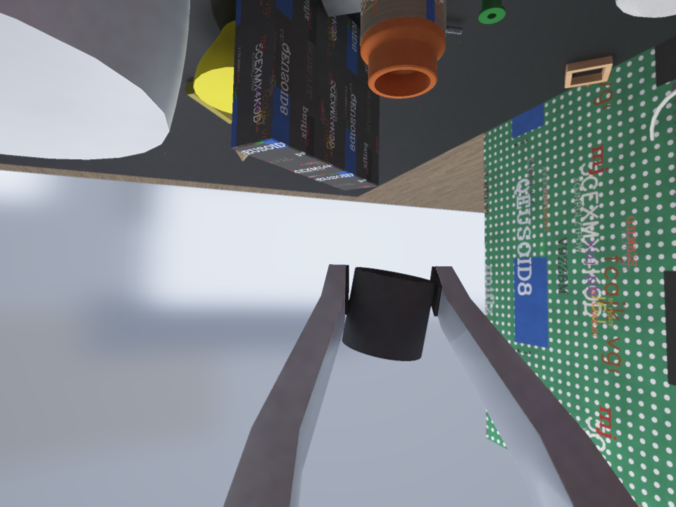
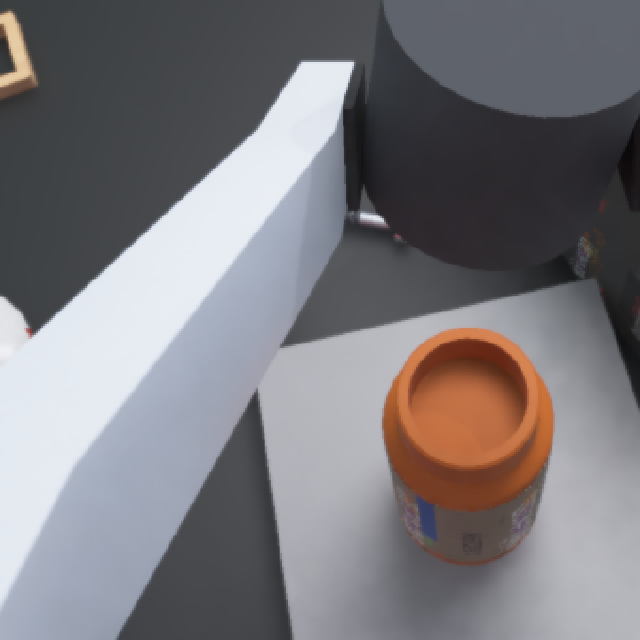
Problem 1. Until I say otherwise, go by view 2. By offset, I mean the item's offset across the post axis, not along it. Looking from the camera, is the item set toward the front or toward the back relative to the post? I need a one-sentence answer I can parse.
It is set toward the back.
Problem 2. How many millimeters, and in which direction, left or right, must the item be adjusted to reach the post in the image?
2.0 mm, left
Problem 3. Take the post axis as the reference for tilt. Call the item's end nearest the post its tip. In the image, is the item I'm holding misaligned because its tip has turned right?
No
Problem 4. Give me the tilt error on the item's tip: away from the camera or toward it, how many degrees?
Toward the camera, 7°
